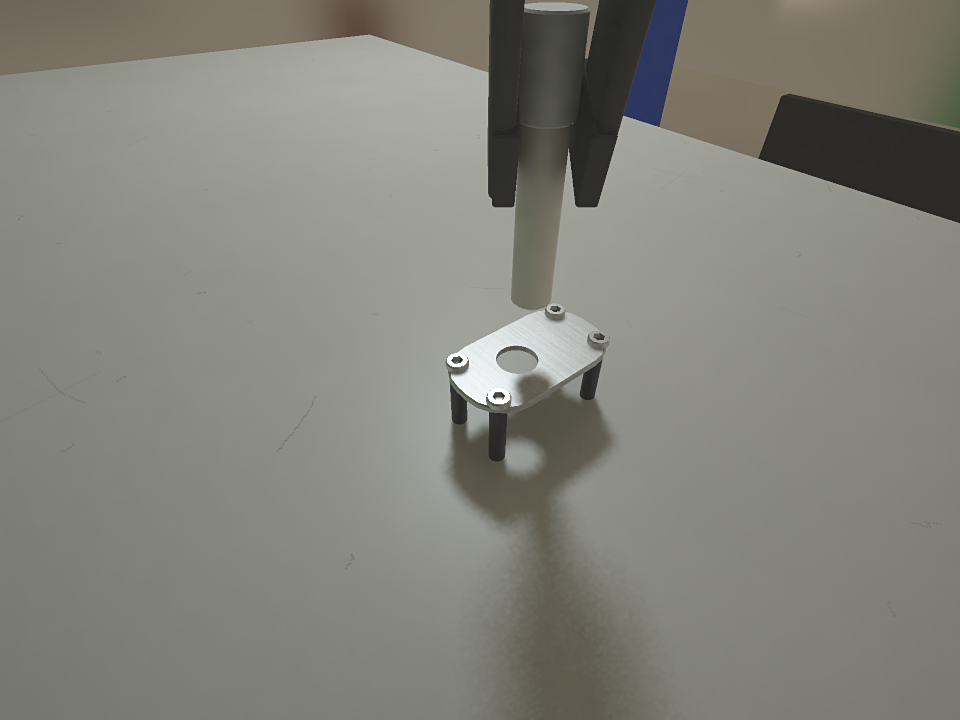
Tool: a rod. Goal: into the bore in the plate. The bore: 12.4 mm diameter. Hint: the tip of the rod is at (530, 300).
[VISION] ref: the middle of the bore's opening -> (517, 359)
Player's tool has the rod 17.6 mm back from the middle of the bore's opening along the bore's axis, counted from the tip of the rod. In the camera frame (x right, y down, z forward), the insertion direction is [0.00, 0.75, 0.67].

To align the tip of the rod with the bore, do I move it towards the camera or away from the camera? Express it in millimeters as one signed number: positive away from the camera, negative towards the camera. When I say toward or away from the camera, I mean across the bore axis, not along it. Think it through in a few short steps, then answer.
Tip at (530, 300), bore at (517, 359)
Gap along the axis ≈ 17.6 mm
Pushed straight in, it lands at (526, 349)
Its miss has a component of 10.6 px away from the camera
Scale that way ≈ 2.22 px/mm
Offset = 10.6 / 2.22 = 4.8 mm
Answer: -4.8
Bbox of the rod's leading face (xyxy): [513, 291, 547, 310]
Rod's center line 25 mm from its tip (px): (537, 214)
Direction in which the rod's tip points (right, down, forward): [0.00, 0.75, 0.67]
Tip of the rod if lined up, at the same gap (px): (520, 310)
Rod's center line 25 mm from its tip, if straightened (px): (537, 214)
